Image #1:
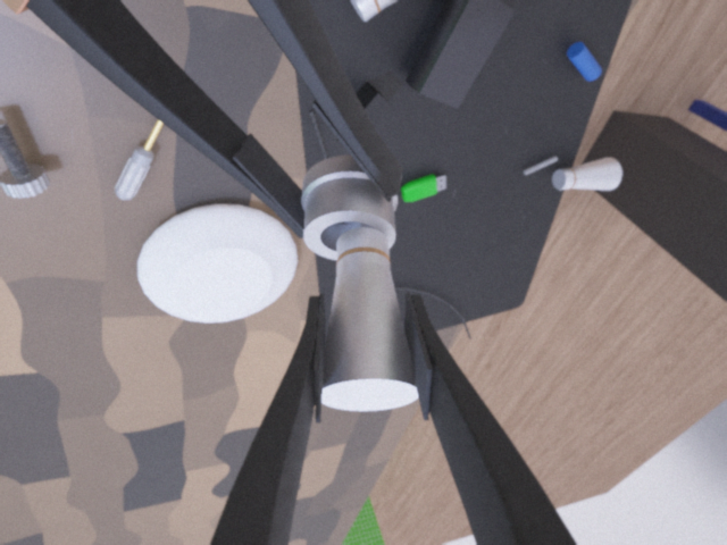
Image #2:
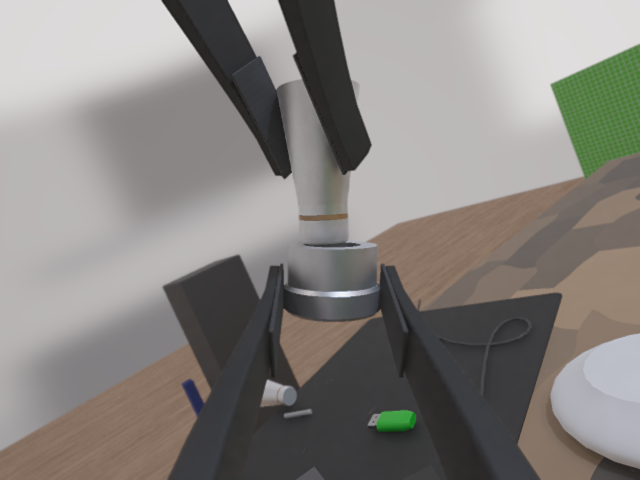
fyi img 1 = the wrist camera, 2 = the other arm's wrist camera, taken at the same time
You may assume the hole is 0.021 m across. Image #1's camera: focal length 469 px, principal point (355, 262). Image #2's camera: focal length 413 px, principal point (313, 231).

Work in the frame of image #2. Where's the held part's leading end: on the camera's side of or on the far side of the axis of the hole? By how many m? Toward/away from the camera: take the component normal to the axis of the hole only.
far side, 0.004 m

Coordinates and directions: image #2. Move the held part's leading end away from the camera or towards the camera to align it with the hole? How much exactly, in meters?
towards, 0.004 m

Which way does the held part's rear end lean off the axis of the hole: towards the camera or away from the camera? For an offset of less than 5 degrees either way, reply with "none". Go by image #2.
none

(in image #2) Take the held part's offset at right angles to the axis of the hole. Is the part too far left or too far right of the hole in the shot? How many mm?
Left, 3 mm

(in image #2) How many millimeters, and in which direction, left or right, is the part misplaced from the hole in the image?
3 mm, left

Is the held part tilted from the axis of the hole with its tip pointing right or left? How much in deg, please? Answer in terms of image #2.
right, 2 degrees

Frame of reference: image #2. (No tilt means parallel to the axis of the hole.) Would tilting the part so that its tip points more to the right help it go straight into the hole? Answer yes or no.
no
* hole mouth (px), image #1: (349, 238)
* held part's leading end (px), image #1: (362, 242)
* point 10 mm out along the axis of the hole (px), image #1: (349, 262)
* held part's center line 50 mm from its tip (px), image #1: (367, 377)
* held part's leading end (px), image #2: (324, 241)
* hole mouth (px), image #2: (332, 244)
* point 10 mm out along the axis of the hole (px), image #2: (332, 217)
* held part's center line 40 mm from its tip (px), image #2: (319, 132)
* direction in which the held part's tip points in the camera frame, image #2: [0.04, 0.99, 0.10]
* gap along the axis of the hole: 0.001 m
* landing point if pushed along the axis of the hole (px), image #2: (324, 243)
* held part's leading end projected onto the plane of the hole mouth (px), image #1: (362, 240)

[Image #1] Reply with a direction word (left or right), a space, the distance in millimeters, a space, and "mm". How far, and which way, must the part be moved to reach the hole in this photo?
left 5 mm

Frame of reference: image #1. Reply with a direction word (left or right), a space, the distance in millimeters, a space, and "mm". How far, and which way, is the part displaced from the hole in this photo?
right 5 mm
